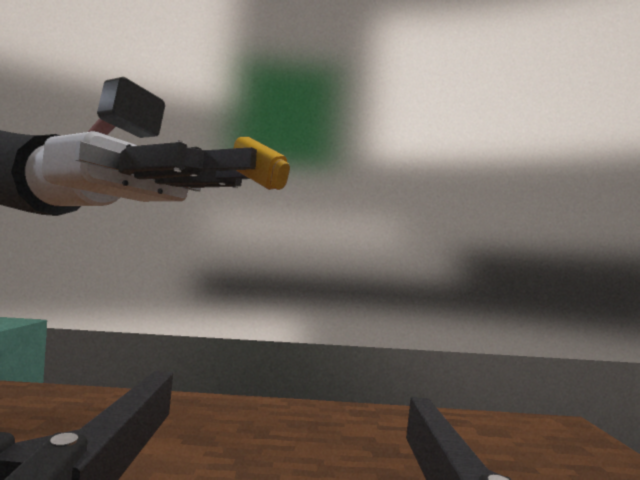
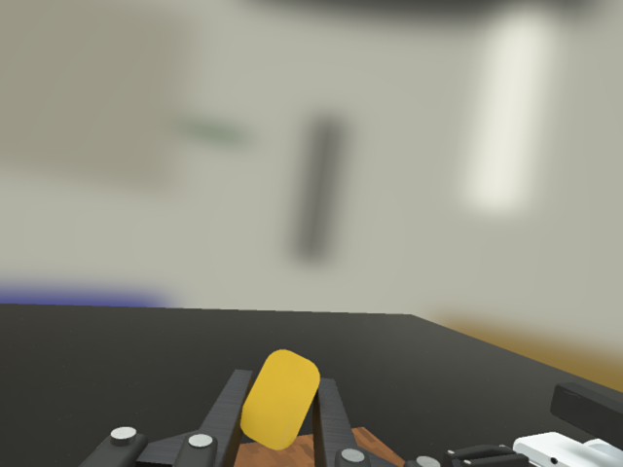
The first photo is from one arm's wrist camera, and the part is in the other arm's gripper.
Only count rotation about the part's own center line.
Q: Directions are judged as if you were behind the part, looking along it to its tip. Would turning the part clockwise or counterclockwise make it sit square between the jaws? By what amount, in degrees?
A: 20.2° counterclockwise

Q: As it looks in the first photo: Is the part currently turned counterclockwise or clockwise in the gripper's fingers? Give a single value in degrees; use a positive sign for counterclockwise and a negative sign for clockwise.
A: +20.2
